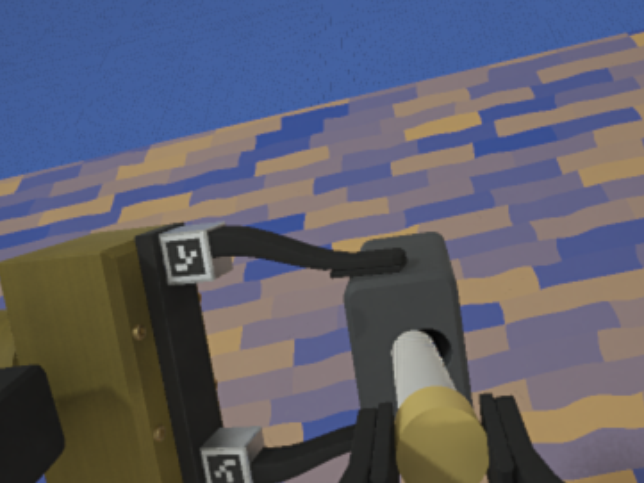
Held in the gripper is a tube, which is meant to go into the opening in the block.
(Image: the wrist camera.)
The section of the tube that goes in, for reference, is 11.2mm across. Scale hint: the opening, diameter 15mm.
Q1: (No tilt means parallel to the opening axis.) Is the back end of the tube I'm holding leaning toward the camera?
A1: Yes.

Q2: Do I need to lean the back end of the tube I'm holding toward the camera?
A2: No.

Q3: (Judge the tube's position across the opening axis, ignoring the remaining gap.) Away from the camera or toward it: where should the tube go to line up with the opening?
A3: Away from it

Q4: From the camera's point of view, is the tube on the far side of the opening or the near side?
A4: The near side

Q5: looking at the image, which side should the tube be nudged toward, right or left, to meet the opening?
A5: right

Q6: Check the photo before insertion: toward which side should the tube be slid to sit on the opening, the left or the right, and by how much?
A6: The right, 4 mm

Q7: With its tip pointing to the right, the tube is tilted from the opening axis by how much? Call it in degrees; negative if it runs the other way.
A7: -3

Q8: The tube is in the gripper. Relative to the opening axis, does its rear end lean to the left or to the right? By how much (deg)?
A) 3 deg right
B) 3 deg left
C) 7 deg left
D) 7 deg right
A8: A
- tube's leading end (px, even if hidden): (413, 351)
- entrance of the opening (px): (427, 352)
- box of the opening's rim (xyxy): [402, 329, 452, 376]
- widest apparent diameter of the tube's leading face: 40 px
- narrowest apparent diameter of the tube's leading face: 39 px
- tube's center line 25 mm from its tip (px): (420, 374)
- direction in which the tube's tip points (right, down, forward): [-0.06, 0.03, 1.00]
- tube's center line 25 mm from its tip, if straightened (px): (414, 392)
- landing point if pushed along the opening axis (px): (412, 318)
